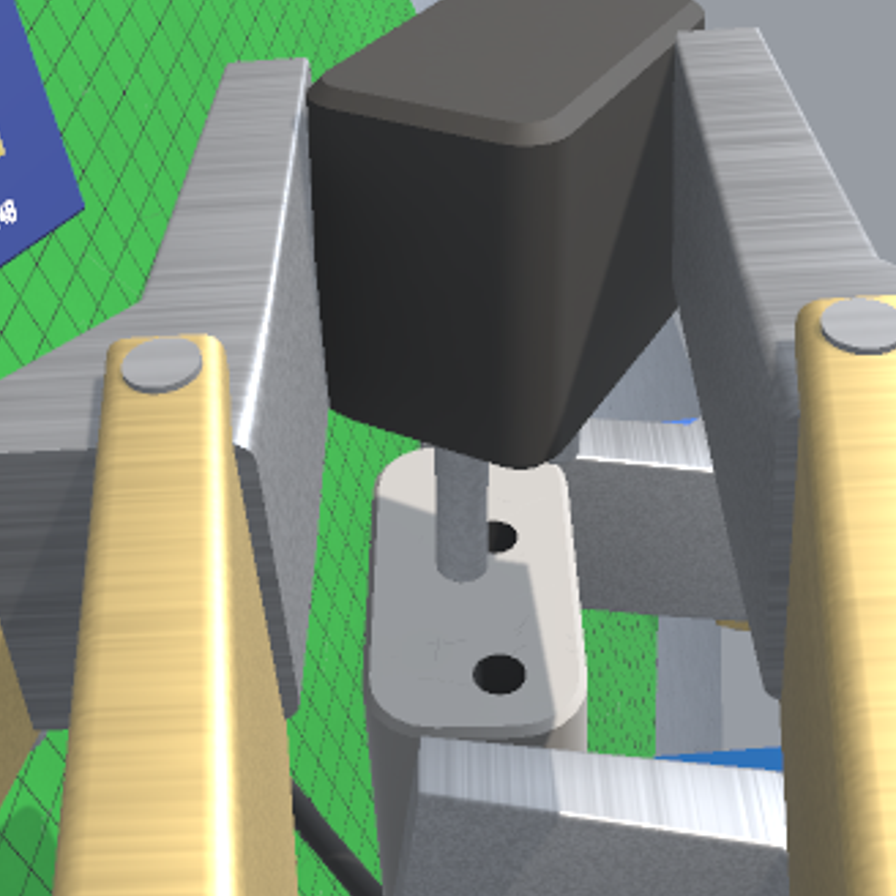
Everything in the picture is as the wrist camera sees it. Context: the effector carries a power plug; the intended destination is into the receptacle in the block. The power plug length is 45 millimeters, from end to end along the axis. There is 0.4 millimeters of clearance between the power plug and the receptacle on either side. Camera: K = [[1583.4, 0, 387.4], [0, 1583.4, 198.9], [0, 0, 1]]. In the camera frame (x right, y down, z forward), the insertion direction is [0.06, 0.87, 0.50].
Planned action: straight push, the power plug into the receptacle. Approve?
Not yet. Tilt the power plug's rear end 2 degrees left and 4 degrees to the near side, pivoting on its tip. Twist it 28 degrees counterclockwise, as seen from its rear end. Shift the power plug 1.7 mm left and 7.9 mm to the far side. Then guide it straight in.
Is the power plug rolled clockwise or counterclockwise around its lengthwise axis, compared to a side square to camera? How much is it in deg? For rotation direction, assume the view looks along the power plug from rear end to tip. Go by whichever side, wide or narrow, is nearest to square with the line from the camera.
26 degrees clockwise
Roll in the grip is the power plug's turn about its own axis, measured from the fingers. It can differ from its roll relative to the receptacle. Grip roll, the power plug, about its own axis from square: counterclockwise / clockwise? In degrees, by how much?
28 degrees clockwise
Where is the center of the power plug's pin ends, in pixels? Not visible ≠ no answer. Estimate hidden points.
[511, 508]
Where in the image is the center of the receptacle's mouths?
[496, 602]
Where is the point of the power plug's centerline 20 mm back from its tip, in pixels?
[513, 315]
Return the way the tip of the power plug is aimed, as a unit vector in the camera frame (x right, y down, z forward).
[0.03, 0.90, 0.44]
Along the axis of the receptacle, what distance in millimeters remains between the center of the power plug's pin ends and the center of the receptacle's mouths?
19.0 mm
